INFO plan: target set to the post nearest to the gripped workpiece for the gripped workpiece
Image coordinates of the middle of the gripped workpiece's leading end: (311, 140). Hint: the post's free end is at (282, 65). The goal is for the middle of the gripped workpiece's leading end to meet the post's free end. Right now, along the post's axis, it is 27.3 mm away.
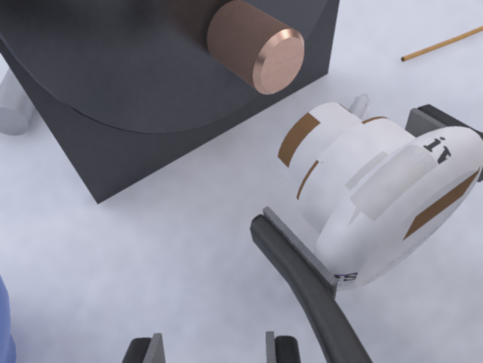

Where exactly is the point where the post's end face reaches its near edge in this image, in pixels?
(268, 53)

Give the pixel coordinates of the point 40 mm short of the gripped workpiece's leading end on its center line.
(405, 223)

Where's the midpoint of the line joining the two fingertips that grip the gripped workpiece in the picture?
(342, 165)

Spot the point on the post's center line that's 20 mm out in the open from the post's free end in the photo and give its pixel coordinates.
(322, 91)

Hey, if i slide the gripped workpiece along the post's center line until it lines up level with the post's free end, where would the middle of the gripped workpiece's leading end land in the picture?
(260, 100)

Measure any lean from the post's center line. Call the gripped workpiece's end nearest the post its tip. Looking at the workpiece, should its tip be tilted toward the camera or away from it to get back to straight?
toward

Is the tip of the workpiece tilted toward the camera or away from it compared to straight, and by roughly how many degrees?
Away from the camera, 3°

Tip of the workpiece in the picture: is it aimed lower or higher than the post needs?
higher
